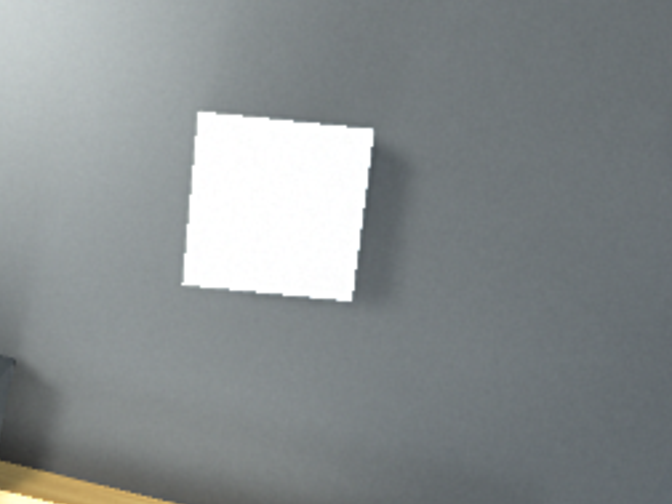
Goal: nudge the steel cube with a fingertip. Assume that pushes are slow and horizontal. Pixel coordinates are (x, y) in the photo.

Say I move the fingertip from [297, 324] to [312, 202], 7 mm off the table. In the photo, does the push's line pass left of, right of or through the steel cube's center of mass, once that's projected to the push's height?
Right of it

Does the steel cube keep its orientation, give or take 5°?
No
